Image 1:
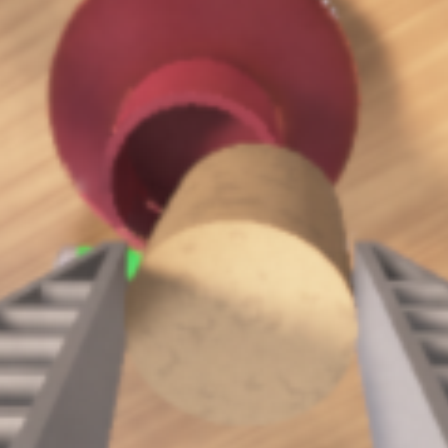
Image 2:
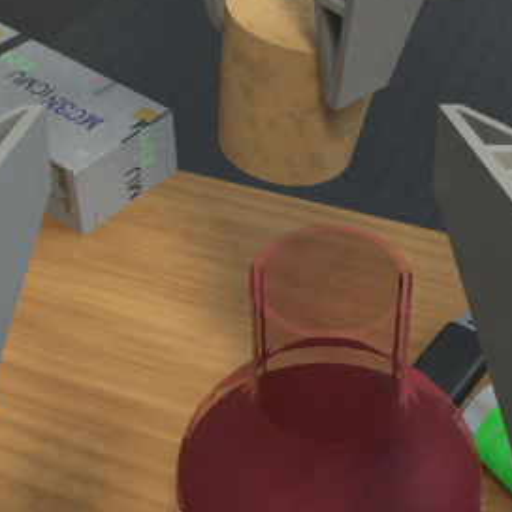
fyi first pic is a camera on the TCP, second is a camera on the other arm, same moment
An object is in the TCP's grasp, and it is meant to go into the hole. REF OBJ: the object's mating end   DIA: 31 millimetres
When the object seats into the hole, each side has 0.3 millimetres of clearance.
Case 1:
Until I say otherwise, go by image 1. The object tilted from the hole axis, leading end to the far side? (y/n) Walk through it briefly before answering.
If it were straight, the object would be seen about 18° from end-on
It's seen about 27° from end-on
Its back end leans 27 - 18 = 9° to the far side, so its leading end points to the near side
=> no
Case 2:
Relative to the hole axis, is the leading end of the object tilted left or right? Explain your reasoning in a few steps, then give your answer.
Leading end at (257, 224)
30 mm back along its center line: (240, 318)
If it were straight, that would be at (260, 292)
The difference has a component of 18.4 px left
At about 7.15 px/mm, that's 18.4 / 7.15 = 2.6 mm
Its back end leans asin(2.6 / 30) = 5° that way, so its leading end points right
=> right
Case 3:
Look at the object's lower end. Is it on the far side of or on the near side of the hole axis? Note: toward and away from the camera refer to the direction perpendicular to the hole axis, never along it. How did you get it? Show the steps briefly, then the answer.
Image 1: leading end at (257, 224), hole at (193, 185)
Image 2: leading end at (284, 142), hole at (330, 278)
Let g be the gap along the axis, d the offset away from image 1's camera, and s the offset to the right in image 1
s ≈ 11.7 mm
In image 1 it looks 4.8 mm out along the axis: 0.29 g + 0.95 d - 0.09 s = 4.8
In image 2 it looks 27.9 mm out along the axis: 0.72 g + 0.42 d + 0.55 s = 27.9
Solving: g = 31.9 mm, d = -3.6 mm
=> near side
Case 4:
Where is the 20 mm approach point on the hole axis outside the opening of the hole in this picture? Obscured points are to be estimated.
(188, 217)
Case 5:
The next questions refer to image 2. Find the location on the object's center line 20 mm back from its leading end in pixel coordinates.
(299, 62)
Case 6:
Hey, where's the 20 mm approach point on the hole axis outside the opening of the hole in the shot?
(331, 209)
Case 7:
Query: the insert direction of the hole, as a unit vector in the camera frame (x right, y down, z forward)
[0.03, 0.80, 0.60]
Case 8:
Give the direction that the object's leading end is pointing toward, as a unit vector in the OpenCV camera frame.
[-0.13, 0.80, 0.59]
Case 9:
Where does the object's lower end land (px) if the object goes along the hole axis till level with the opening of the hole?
(286, 255)
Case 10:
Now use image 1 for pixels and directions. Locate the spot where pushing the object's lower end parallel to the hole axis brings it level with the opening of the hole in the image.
(255, 171)
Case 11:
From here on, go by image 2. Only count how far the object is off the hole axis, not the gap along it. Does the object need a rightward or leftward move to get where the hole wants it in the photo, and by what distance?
Rightward, 9.7 mm
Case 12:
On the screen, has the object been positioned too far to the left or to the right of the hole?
It has been positioned too far to the left.
